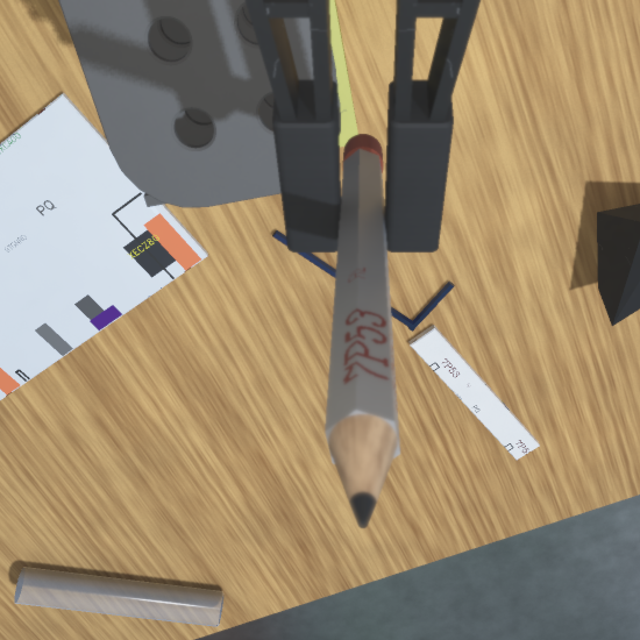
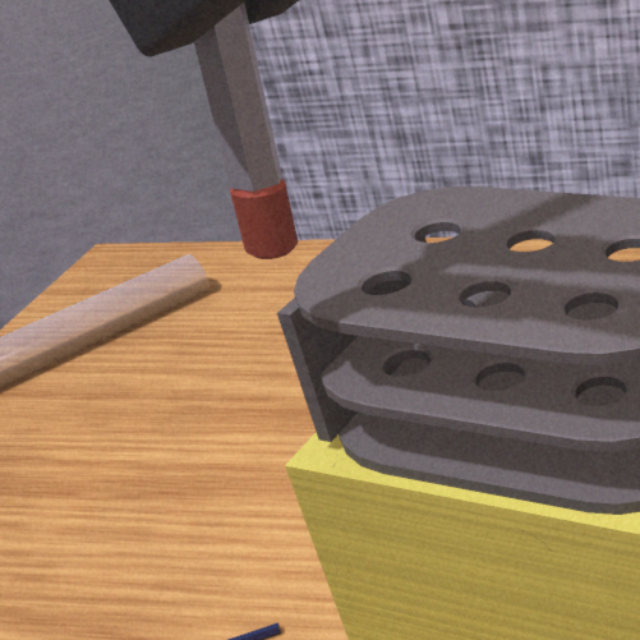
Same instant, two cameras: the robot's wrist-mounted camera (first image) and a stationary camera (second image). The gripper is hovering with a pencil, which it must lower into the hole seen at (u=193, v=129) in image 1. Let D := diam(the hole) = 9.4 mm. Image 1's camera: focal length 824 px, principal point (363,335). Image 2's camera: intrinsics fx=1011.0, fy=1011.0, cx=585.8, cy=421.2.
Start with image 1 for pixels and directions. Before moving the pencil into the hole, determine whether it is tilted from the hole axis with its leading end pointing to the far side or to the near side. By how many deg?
2° to the far side

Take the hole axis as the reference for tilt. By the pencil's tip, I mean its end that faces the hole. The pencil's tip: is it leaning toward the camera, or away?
away

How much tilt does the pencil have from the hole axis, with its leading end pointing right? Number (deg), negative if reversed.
+4

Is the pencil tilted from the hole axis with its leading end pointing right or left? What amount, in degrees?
4° right

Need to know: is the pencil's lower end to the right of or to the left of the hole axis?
right

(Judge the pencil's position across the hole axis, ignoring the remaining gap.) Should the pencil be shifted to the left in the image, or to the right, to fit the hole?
It should be shifted to the left.
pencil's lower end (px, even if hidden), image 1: (363,151)
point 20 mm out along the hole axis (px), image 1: (182,158)
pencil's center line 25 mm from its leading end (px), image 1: (363,188)
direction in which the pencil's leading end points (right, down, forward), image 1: [0.00, -0.48, 0.88]
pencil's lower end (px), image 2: (272,250)
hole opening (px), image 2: (437,230)
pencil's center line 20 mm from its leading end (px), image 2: (245,132)
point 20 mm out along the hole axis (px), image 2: (417,133)
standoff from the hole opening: 15.0 mm
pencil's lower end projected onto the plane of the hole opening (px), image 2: (297,326)
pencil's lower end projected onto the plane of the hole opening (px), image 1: (359,131)

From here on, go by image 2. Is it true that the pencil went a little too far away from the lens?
No

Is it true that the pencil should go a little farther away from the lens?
Yes
